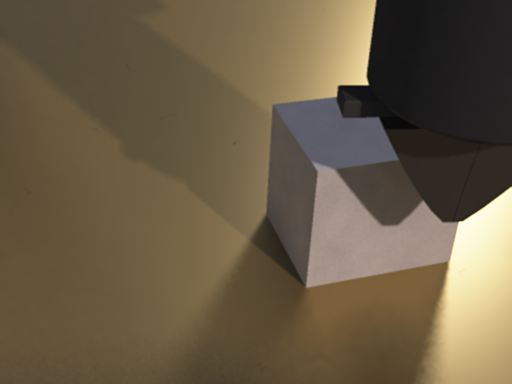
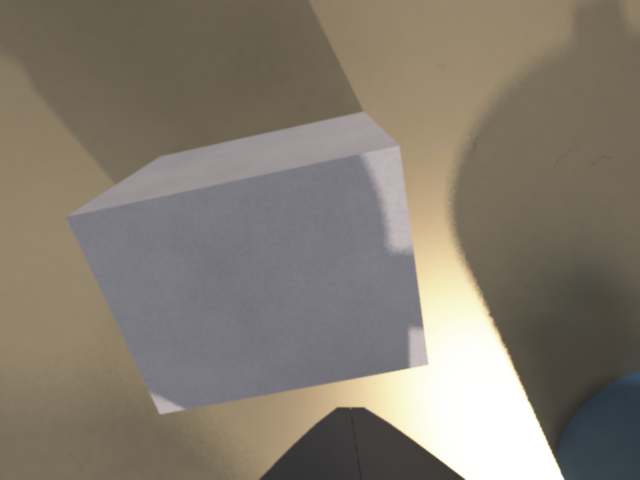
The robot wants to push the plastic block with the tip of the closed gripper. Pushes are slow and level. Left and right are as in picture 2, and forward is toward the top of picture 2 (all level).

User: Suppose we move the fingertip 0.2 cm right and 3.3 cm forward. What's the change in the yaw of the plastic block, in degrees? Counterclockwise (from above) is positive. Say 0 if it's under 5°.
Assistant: 16

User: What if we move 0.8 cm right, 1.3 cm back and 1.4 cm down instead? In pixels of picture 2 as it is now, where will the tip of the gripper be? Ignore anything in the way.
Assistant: [368, 410]

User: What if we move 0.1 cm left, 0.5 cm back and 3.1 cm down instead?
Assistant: [338, 355]

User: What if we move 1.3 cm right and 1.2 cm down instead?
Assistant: [388, 382]
